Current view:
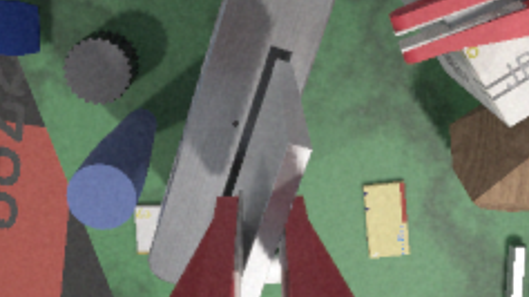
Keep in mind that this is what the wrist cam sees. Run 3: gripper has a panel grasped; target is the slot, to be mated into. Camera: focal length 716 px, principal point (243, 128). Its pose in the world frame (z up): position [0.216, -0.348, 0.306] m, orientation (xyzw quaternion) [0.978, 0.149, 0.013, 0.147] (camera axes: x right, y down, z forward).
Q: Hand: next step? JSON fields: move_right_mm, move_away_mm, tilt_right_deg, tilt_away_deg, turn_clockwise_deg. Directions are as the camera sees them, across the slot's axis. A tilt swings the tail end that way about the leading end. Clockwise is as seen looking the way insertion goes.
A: {"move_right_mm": -0.7, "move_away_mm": 0.4, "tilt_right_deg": 0, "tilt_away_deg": 0, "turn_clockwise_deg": 0}

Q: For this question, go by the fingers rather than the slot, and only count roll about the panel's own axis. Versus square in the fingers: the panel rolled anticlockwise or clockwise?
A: clockwise

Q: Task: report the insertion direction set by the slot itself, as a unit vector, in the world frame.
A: [0.00, 0.00, -1.00]

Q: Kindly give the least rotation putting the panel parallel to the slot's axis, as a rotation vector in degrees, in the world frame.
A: [0, 0, 0]

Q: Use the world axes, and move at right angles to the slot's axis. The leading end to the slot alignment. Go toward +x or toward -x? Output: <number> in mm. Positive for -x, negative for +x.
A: 0.5

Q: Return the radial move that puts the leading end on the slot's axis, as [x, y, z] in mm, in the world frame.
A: [-0.5, -0.6, 0.0]

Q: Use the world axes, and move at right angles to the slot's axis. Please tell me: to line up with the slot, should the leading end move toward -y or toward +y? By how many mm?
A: -y, 0.6 mm

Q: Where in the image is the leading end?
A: (257, 143)

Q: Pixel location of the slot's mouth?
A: (255, 129)

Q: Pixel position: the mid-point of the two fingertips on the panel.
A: (260, 208)

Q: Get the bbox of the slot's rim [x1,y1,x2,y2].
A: [220, 45, 292, 207]

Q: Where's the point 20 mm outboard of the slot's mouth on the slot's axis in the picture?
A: (255, 149)

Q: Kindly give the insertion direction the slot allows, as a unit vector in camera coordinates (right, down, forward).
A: [0.02, -0.29, 0.96]

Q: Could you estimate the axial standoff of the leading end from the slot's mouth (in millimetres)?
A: 15.4 mm

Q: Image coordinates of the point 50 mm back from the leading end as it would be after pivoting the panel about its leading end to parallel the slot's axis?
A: (257, 209)

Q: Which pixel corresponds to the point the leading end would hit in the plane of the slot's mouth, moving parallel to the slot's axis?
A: (257, 128)
